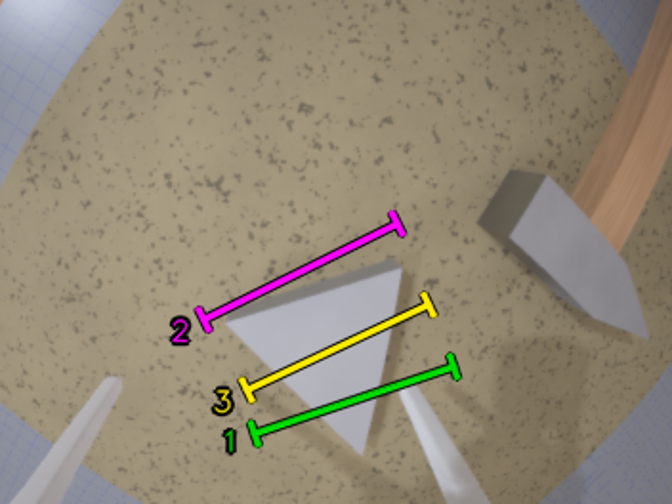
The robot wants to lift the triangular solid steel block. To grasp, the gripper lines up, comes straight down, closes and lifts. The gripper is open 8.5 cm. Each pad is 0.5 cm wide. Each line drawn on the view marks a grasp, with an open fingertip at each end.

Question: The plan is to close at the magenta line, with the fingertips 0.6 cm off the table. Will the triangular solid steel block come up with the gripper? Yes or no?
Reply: No
